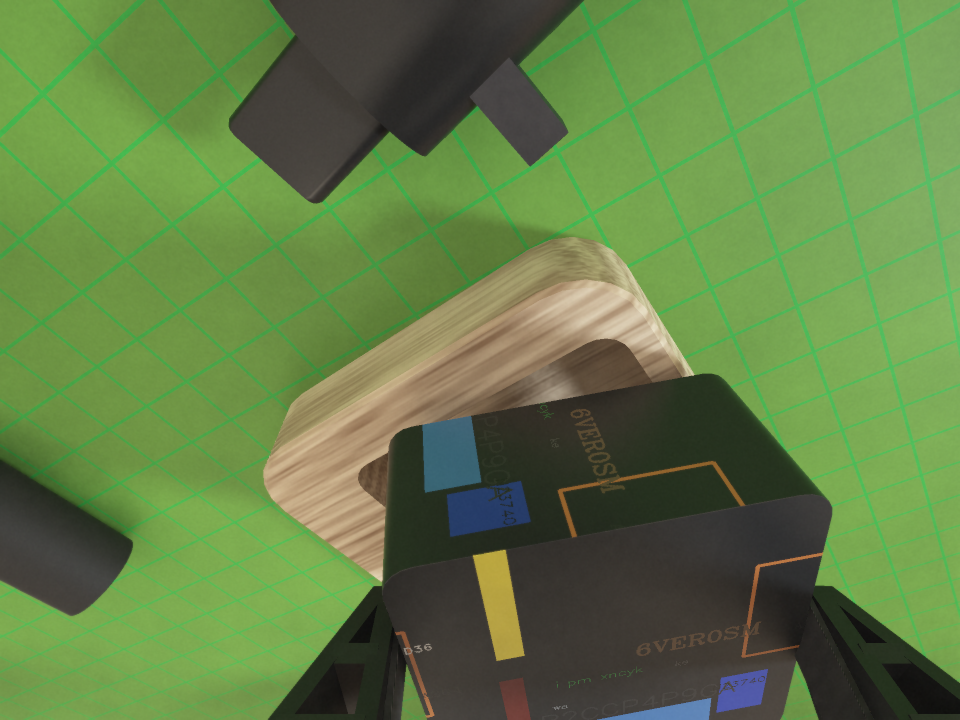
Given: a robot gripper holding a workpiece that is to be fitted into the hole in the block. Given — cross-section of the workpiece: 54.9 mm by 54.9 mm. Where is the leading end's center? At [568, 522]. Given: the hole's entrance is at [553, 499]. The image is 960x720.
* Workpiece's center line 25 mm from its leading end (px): [609, 654]
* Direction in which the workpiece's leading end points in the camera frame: [-0.11, -0.51, 0.85]
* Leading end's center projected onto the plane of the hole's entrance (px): [563, 490]
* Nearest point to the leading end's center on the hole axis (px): [558, 531]
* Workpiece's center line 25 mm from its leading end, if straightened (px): [590, 663]
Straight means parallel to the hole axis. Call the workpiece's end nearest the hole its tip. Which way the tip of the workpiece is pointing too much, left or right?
It points too much to the left.
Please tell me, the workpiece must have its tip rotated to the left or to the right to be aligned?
To the right.
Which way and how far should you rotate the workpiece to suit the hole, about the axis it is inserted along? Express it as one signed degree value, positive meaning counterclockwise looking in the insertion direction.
+27°
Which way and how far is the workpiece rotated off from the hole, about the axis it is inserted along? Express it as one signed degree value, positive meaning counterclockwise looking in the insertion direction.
-27°
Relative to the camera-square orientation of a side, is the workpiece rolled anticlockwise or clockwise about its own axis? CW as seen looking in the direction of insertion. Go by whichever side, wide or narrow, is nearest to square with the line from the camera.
Clockwise
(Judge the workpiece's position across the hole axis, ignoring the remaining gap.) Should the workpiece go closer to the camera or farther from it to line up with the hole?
Farther
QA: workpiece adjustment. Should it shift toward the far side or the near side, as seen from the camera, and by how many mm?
Far side, 2.1 mm
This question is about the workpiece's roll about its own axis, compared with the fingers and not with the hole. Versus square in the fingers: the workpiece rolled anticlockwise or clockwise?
Anticlockwise
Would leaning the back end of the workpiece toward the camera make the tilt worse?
Yes
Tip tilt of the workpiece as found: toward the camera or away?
As found, the tip is tilted 3° away from the camera.
